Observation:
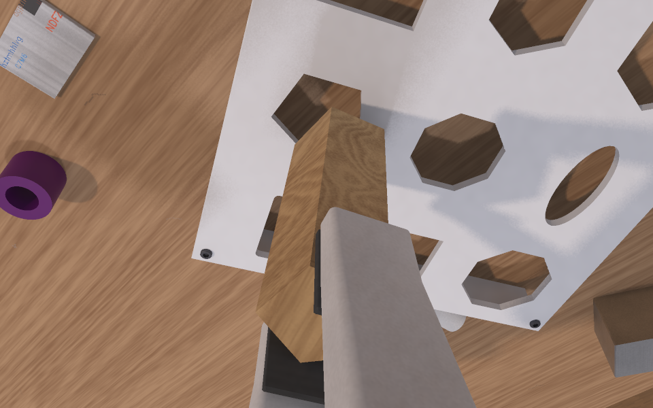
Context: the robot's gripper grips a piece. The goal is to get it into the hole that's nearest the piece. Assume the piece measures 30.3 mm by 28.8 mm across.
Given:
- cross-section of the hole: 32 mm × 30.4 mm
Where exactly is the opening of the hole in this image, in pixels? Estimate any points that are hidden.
(320, 116)
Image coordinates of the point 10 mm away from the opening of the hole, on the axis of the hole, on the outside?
(320, 132)
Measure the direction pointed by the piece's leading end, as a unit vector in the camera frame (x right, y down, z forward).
[0.06, -0.57, 0.82]
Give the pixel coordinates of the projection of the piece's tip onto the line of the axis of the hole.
(320, 132)
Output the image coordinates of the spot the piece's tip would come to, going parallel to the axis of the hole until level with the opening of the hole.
(341, 133)
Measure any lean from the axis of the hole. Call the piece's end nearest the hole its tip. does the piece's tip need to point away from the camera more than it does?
no
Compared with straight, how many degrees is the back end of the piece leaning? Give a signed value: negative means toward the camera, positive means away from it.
-6°
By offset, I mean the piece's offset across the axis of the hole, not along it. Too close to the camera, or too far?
Too far.
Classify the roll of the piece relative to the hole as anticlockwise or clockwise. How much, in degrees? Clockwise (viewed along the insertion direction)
Clockwise, 5°
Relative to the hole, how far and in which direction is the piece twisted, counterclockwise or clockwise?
It's twisted 5° clockwise.
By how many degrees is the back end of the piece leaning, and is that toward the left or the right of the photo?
4°, toward the left.
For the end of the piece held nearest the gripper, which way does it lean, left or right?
left
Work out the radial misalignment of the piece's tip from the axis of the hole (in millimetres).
9.9 mm
